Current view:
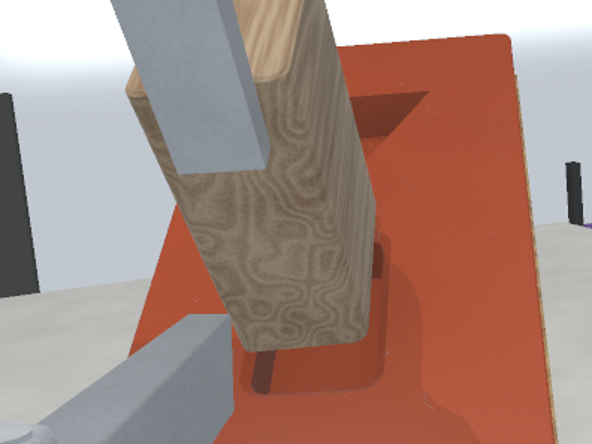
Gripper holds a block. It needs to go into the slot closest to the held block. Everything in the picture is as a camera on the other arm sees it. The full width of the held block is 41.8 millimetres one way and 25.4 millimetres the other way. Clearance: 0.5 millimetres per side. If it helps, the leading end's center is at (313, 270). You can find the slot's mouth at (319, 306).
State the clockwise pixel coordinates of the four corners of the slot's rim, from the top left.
(274, 242), (383, 234), (373, 382), (246, 389)

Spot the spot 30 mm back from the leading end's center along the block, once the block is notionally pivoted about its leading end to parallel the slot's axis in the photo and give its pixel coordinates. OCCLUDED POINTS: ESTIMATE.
(283, 161)

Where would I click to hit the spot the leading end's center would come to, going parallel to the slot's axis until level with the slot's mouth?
(324, 309)

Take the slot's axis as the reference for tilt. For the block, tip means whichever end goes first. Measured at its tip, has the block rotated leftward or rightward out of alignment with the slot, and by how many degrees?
Rightward, 2.4°

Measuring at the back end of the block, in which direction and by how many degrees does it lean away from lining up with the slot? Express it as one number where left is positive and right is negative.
+2.4°

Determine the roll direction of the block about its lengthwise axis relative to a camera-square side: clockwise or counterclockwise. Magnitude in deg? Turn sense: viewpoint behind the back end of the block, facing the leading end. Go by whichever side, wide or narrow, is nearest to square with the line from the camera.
Clockwise, 18.6°

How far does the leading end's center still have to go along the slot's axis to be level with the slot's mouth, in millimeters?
13 mm

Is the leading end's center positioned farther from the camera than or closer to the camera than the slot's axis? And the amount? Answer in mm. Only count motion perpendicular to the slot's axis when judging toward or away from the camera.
Closer, 1 mm

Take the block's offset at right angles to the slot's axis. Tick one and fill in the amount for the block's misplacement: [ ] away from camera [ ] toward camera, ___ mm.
Toward camera, 1 mm

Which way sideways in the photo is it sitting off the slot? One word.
right

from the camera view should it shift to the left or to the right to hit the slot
to the left

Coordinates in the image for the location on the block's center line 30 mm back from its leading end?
(277, 162)
